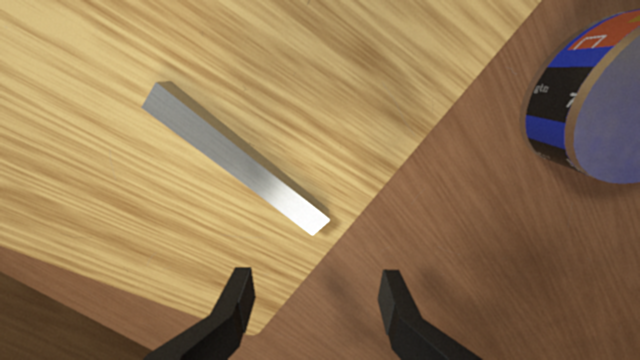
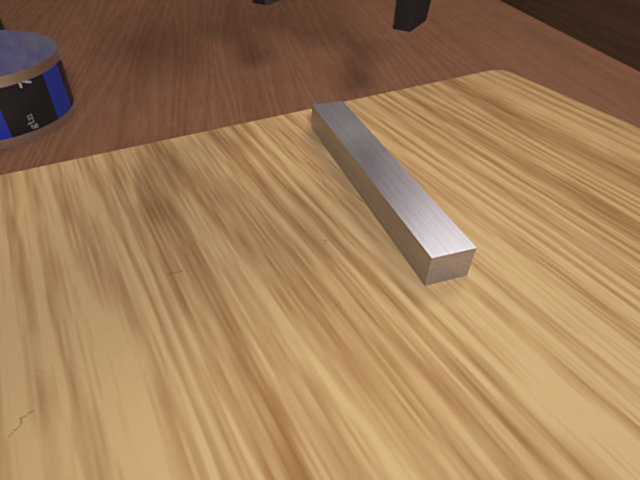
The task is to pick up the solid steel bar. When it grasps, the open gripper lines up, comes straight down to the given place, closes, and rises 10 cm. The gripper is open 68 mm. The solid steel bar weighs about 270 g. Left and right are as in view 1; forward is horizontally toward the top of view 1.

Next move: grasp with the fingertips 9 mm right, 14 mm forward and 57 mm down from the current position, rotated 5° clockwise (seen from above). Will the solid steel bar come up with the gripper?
No.
